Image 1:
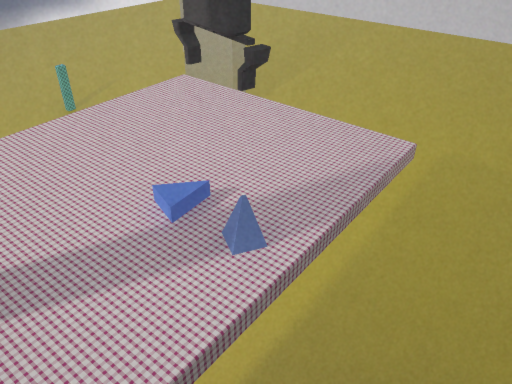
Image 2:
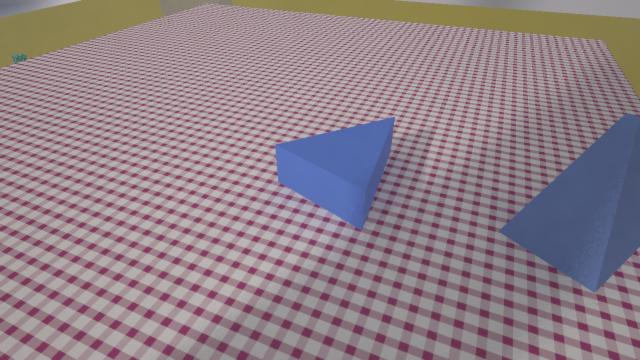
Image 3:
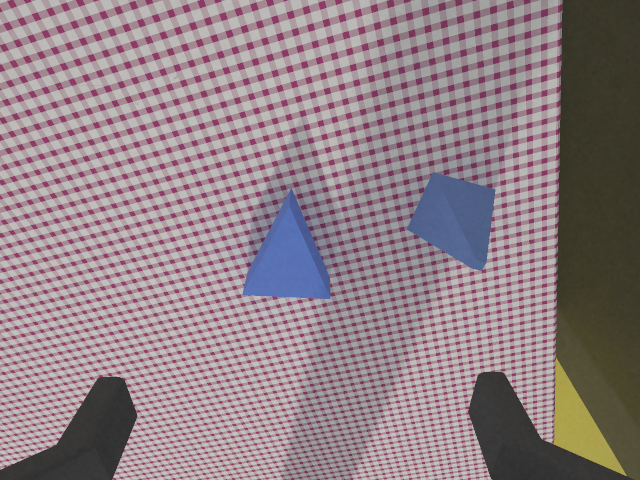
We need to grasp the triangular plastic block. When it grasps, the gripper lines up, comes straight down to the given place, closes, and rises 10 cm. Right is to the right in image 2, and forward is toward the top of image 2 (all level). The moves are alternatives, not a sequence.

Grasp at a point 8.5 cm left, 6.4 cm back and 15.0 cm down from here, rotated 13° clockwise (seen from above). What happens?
The fingers miss it, and close on air.

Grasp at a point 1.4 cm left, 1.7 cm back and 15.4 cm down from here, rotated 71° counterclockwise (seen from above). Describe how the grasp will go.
A finger hits the triangular plastic block on the way in.

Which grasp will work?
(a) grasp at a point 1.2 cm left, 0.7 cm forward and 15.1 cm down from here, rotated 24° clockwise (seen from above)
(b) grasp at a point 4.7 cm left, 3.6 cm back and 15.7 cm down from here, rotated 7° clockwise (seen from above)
(b)
